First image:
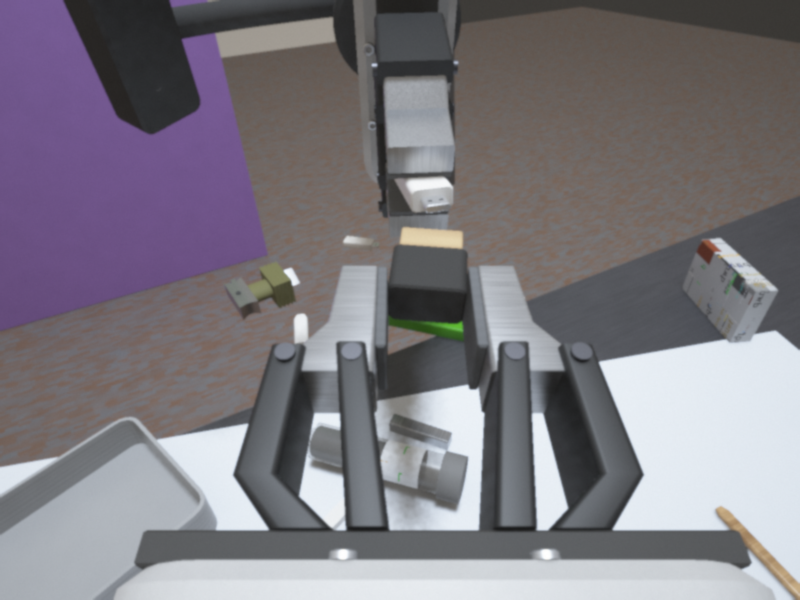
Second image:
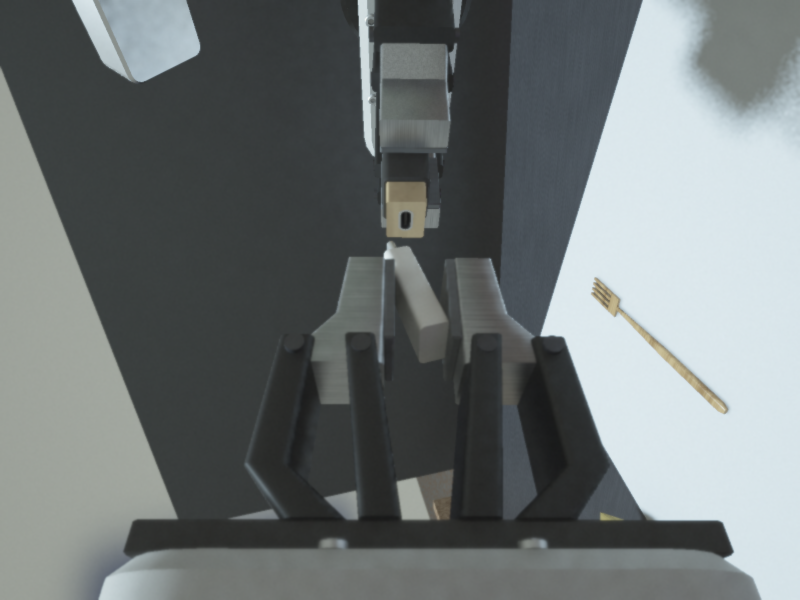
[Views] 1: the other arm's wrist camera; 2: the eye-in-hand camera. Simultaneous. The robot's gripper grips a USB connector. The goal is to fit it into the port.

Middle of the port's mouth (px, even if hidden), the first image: x=431, y=244
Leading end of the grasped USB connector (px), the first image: x=438, y=208
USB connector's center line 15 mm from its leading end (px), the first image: x=426, y=190
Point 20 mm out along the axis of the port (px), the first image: x=435, y=201
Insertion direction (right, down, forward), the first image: [-0.10, 0.77, -0.63]
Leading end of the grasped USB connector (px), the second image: x=390, y=251
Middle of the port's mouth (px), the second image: x=405, y=220
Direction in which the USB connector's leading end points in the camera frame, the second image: [-0.29, -0.65, 0.70]
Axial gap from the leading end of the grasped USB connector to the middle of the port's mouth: 11.2 mm
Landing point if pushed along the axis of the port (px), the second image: x=390, y=222
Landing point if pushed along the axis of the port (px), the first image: x=436, y=233
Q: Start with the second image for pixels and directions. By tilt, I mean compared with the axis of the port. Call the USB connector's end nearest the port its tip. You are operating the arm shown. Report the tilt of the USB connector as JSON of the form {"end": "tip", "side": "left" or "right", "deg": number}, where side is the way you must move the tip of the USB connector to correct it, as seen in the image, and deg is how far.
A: {"end": "tip", "side": "right", "deg": 17}
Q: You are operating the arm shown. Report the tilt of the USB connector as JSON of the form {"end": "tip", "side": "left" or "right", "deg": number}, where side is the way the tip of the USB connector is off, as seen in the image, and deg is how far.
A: {"end": "tip", "side": "left", "deg": 17}
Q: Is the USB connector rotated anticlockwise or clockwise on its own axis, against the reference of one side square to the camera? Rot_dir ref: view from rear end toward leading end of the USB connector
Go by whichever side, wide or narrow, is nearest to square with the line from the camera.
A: Clockwise
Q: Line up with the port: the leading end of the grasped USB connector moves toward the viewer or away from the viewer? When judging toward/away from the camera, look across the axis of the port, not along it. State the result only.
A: Toward
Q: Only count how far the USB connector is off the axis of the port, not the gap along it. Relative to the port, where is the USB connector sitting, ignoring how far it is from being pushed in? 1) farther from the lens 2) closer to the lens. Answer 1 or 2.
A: 1
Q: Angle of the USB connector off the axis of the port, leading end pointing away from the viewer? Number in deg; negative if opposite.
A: 18
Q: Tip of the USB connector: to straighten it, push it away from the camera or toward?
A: Toward
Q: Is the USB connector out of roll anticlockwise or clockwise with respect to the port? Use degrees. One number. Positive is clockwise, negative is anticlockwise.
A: 1
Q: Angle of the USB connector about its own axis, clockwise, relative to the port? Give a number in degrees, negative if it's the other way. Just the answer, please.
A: 1
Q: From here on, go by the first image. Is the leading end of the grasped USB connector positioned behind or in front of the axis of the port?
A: In front
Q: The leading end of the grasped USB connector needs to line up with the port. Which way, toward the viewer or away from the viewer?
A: Away
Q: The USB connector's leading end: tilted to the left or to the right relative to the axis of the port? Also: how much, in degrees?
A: 17 degrees right
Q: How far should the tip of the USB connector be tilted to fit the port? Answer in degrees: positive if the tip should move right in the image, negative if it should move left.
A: -17°
